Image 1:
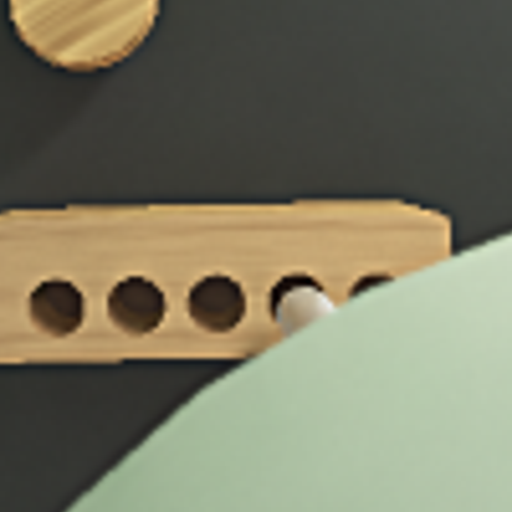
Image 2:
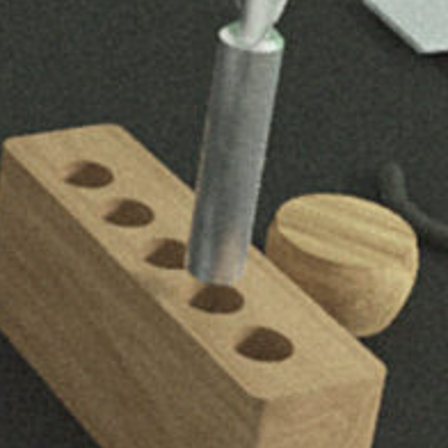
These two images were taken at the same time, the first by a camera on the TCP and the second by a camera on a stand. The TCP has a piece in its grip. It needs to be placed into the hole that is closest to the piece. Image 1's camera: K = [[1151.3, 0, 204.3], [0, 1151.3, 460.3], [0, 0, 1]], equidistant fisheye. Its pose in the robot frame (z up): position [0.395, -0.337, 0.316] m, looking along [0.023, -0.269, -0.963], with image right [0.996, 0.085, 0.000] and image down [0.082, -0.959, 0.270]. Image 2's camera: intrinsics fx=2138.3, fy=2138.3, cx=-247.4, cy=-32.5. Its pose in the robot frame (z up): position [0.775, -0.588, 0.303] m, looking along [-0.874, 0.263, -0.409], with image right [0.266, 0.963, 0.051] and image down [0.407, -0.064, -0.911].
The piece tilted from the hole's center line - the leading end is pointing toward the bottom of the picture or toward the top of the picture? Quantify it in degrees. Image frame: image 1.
0 degrees

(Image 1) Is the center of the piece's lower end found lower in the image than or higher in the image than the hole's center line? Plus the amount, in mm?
Lower, 1.7 mm

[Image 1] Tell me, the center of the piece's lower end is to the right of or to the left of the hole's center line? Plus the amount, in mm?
Right, 1.1 mm
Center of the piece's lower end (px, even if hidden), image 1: (304, 314)
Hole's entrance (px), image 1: (297, 303)
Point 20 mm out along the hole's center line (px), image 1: (304, 315)
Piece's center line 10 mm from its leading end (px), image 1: (308, 321)
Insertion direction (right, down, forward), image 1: [0.00, -0.27, 0.96]
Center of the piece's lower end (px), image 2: (213, 273)
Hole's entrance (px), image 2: (212, 297)
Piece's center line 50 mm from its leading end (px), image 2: (246, 69)
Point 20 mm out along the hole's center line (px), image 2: (225, 218)
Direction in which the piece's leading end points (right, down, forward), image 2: [-0.05, 0.91, 0.41]
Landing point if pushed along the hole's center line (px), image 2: (208, 300)
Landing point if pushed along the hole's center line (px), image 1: (301, 310)
